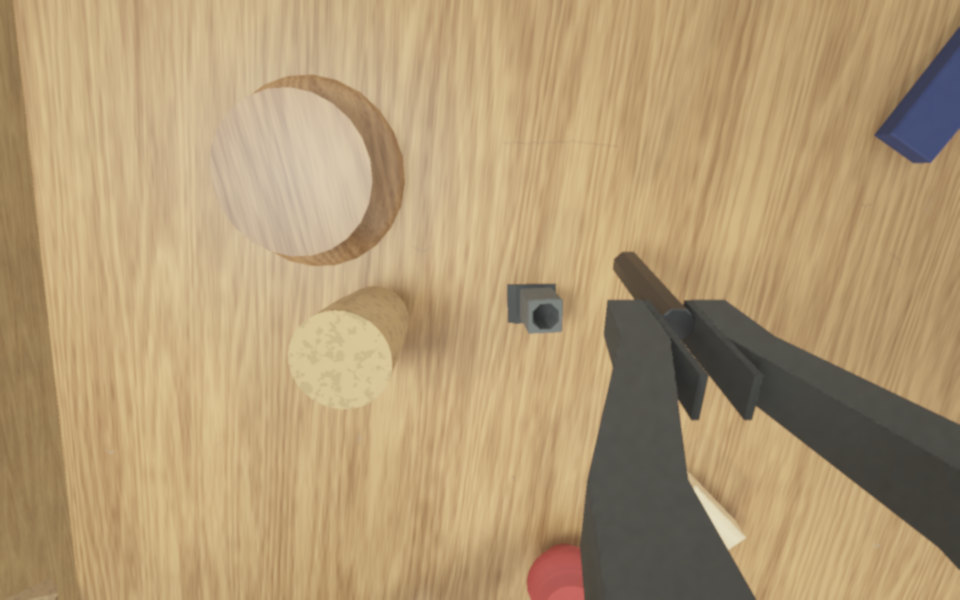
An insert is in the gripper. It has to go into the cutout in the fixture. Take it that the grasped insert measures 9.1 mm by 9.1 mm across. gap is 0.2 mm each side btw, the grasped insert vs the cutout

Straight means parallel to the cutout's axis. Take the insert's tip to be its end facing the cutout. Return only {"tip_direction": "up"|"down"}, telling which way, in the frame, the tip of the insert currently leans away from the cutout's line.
{"tip_direction": "up"}

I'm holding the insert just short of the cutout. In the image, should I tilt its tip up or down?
Down

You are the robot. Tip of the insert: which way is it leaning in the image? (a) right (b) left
a

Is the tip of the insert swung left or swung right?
It's swung right.

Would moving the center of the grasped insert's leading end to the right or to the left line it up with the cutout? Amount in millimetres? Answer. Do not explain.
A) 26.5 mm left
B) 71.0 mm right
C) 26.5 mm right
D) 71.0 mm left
A

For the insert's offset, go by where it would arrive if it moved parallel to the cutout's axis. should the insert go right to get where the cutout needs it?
no

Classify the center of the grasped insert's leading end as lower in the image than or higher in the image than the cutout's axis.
higher

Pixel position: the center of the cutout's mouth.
(545, 316)

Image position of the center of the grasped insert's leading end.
(626, 263)

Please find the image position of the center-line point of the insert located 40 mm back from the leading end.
(666, 313)

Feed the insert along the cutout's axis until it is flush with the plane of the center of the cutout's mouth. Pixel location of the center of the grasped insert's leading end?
(623, 262)

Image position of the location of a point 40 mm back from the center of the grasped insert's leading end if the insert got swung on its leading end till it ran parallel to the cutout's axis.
(681, 290)

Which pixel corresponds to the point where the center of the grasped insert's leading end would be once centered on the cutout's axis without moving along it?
(547, 318)
